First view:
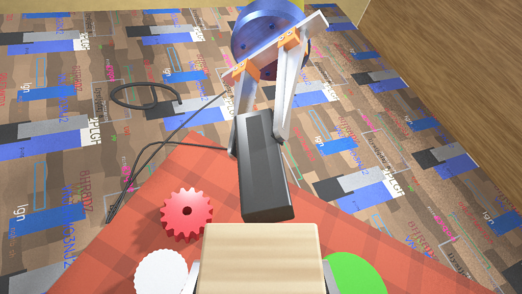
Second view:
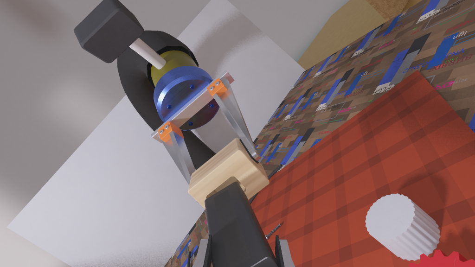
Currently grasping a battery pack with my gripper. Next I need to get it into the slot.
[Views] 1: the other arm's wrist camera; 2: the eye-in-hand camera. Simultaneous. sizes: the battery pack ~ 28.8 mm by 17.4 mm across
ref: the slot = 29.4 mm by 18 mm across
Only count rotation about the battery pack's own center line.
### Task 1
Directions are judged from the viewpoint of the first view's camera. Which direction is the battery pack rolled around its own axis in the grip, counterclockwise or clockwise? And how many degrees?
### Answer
clockwise, 29°
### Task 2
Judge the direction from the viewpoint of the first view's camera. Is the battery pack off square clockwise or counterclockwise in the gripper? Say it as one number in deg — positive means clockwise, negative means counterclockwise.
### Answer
+29
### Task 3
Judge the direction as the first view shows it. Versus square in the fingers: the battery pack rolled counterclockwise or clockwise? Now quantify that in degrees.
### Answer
clockwise, 29°
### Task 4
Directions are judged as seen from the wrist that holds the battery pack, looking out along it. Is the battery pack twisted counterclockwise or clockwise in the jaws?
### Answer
counterclockwise
